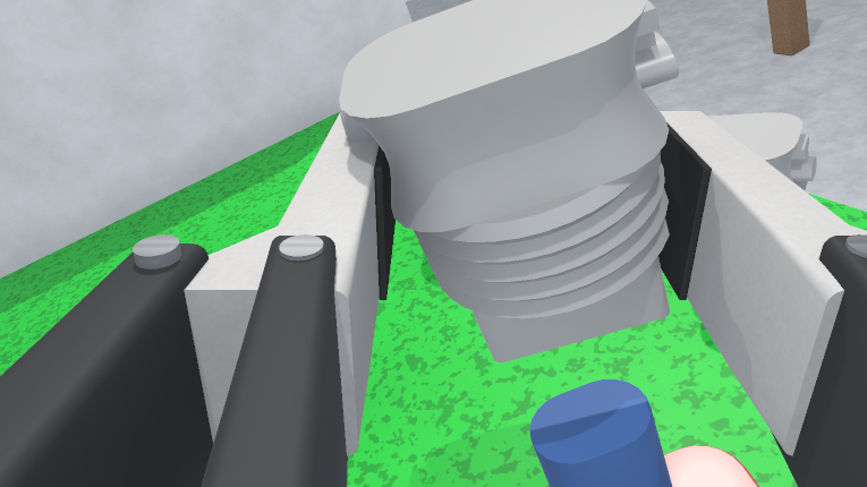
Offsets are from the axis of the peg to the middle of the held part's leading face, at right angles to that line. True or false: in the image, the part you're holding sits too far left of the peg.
False

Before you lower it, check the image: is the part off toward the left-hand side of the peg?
No

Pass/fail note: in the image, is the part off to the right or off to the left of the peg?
Off to the right

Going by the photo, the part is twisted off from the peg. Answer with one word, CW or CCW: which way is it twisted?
CW

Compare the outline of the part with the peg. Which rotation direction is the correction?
Counterclockwise

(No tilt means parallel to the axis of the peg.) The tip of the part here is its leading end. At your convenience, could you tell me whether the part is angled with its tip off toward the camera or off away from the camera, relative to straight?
Away

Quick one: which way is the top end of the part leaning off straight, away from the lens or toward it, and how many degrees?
Toward the lens, 7°

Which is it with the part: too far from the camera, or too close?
Too far from the camera, 8 mm.

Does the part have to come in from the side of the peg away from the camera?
Yes

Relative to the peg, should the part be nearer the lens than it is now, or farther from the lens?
Nearer

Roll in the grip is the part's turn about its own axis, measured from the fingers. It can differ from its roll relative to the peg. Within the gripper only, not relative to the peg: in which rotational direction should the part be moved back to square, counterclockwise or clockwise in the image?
Clockwise

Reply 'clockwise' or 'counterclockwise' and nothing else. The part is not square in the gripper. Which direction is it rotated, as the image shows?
counterclockwise
